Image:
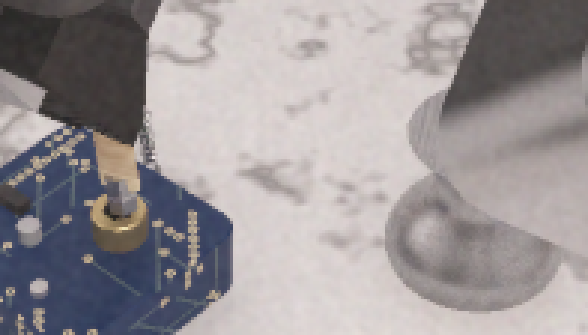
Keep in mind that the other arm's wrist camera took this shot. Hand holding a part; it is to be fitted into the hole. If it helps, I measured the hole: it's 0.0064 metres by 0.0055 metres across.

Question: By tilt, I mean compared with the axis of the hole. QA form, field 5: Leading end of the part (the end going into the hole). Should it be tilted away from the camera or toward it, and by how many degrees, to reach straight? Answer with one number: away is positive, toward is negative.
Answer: 5°
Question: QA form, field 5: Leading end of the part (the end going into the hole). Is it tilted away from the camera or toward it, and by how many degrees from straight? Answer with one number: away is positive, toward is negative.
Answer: -5°
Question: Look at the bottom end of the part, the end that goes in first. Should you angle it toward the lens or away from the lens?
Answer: away
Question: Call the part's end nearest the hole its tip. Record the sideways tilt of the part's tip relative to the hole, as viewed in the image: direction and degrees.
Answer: Right, 5°
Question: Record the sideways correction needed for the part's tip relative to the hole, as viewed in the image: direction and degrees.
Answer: Left, 5°
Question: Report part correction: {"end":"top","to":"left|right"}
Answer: {"end":"top","to":"right"}
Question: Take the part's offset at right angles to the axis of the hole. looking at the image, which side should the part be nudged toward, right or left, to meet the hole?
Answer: left
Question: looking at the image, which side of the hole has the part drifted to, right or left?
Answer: right
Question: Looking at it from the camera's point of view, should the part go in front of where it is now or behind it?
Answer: behind
